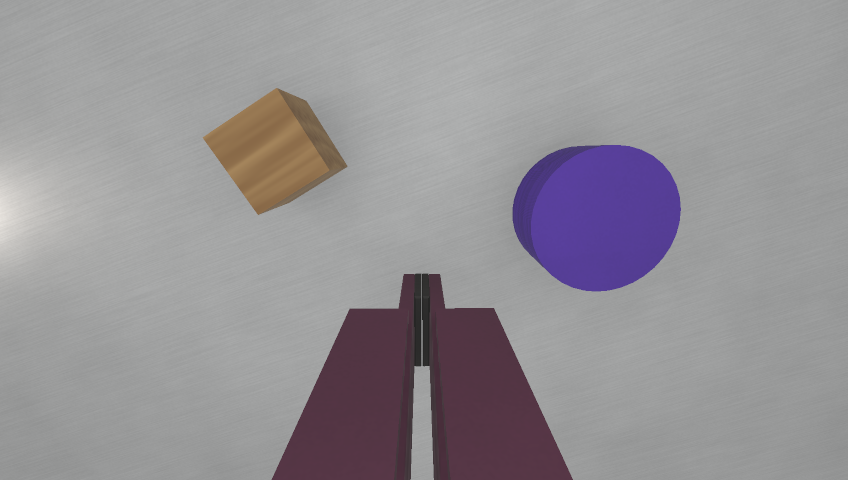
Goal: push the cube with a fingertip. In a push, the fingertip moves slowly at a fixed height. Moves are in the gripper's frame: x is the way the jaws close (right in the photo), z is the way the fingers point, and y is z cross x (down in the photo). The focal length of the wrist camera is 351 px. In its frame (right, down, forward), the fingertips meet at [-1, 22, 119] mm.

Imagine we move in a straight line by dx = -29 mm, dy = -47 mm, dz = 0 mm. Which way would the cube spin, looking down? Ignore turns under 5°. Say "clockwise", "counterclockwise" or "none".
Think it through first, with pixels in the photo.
The push goes from [421, 303] to [327, 162].
In the photo, it goes mostly up.
The center of mass is at [284, 153].
The push's line passes right of the center of mass.
Pushing up, right of the center of mass, turns it counterclockwise.
Answer: counterclockwise

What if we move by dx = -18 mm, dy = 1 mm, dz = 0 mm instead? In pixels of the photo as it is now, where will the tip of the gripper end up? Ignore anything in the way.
[367, 305]

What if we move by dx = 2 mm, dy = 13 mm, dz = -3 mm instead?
[428, 343]

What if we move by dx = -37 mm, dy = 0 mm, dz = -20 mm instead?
[291, 334]

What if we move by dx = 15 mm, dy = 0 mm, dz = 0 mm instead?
[465, 303]

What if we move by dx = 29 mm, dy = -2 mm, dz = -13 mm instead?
[518, 316]
